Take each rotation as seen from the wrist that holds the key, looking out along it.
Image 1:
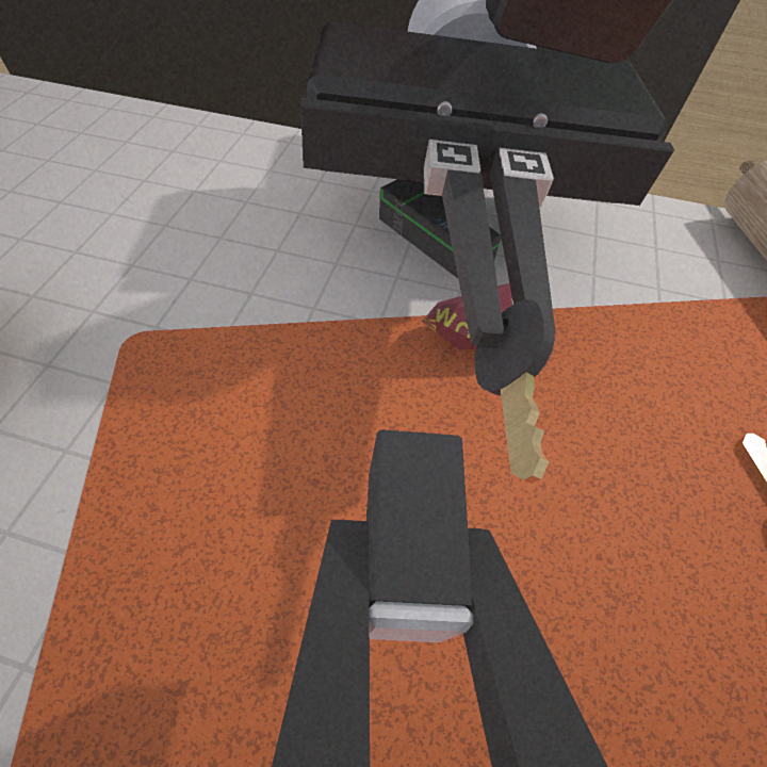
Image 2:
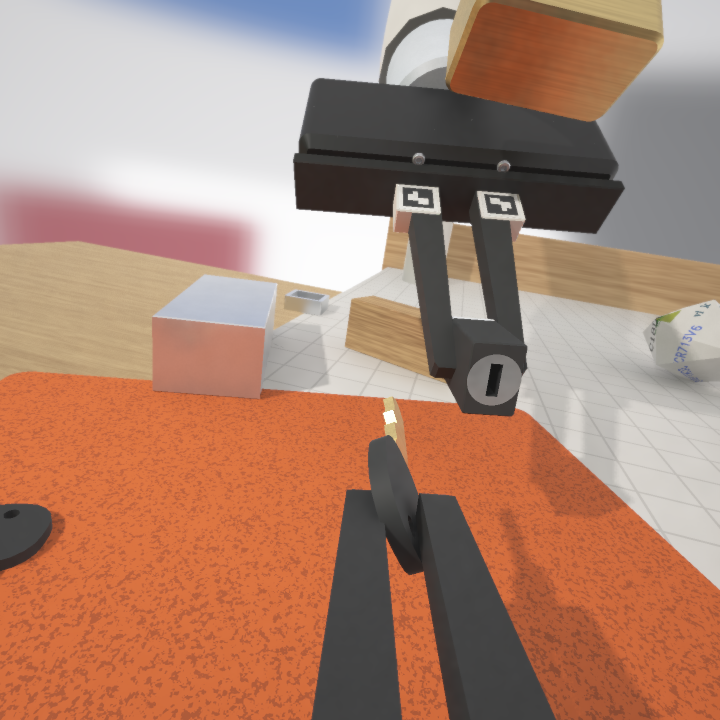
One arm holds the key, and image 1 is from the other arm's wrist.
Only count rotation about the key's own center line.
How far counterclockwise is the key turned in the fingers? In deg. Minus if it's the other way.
+27
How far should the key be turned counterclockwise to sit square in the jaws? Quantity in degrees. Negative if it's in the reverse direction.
-27
